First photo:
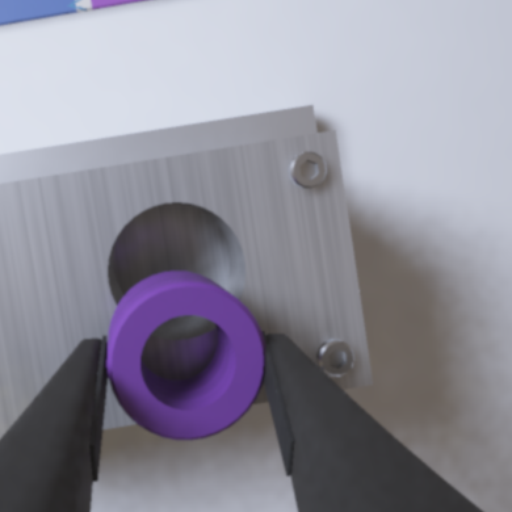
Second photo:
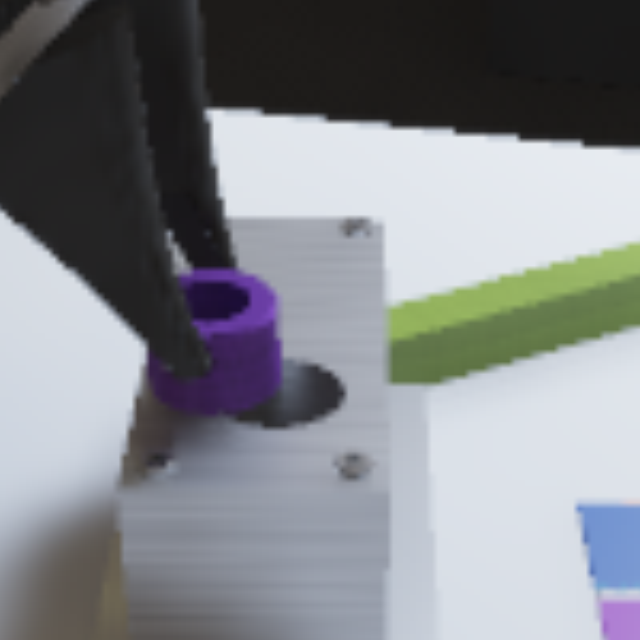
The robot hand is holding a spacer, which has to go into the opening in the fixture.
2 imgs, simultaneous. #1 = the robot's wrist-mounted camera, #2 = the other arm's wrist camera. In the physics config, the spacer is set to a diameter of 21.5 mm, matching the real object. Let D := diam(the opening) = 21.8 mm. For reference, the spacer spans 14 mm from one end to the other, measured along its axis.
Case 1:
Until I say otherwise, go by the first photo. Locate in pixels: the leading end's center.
[177, 339]
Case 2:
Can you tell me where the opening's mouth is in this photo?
[176, 271]
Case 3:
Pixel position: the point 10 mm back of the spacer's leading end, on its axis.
[184, 354]
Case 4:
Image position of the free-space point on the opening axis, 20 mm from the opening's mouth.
[184, 287]
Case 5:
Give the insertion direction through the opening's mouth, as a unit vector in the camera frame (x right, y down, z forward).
[-0.02, -0.04, 1.00]
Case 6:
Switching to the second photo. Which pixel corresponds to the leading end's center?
[215, 377]
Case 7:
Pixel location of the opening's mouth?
[278, 392]
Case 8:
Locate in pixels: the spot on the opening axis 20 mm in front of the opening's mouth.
[275, 282]
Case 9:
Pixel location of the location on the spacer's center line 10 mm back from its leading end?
[211, 324]
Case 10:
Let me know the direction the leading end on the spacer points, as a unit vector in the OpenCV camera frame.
[-0.03, 0.79, 0.62]
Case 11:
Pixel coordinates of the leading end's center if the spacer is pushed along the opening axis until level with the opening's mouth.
[215, 386]
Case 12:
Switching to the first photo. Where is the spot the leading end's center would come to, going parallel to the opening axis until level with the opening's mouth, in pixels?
[176, 337]
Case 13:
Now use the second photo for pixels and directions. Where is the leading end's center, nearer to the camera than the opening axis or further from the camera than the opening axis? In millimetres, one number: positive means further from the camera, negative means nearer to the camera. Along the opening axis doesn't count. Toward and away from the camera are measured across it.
2
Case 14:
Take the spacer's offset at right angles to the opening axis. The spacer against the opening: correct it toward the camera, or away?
toward the camera
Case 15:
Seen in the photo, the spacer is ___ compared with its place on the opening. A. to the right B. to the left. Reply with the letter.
B
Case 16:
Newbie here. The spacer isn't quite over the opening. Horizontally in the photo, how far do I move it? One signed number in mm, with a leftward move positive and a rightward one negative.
-10 mm
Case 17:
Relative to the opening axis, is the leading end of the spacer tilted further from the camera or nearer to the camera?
Further
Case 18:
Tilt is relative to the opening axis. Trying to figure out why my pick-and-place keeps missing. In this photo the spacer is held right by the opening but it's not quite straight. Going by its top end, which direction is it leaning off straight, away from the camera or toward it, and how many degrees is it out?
Toward the camera, 3°
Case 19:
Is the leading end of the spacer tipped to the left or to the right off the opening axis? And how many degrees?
Right, 1°
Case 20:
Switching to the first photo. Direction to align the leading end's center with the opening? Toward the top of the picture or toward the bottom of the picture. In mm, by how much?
Up, 10 mm
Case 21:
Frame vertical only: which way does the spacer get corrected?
Toward the top
